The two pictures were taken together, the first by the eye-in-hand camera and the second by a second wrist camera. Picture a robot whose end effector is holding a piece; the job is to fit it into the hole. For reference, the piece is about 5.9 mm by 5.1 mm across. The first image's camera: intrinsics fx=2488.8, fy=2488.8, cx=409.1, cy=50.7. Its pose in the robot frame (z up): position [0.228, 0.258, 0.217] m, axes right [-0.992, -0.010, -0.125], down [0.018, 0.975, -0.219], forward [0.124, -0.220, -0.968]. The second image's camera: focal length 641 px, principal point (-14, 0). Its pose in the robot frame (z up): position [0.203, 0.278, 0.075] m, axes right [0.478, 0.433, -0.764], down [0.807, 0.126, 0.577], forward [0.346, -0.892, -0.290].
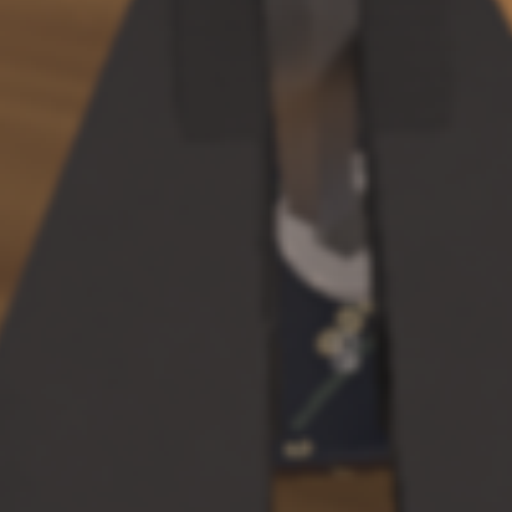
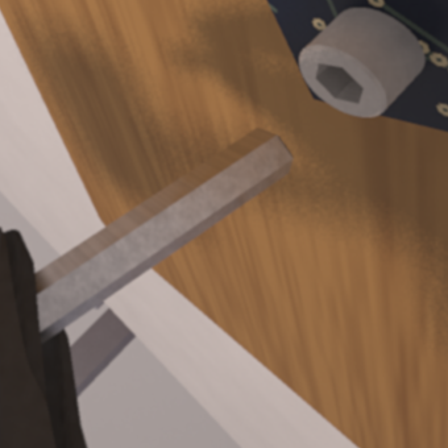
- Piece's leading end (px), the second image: (275, 148)
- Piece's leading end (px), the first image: (319, 194)
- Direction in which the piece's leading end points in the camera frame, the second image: [0.86, -0.44, 0.26]
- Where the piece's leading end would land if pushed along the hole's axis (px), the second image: (338, 84)
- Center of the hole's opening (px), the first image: (346, 219)
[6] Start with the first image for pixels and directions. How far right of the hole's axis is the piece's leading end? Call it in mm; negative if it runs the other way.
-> -0.1
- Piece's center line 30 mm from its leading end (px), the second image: (60, 293)
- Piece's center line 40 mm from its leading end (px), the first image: (311, 24)
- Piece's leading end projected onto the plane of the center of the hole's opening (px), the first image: (344, 219)
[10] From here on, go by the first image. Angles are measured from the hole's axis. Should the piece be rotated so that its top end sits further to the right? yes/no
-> no
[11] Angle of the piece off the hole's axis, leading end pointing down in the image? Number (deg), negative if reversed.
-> 5
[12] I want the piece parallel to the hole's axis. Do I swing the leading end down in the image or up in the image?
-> Up
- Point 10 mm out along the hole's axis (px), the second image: (286, 136)
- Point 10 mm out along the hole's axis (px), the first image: (325, 199)
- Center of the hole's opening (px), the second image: (338, 83)
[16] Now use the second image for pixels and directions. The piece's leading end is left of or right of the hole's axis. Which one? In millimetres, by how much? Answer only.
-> Right, 0.1 mm
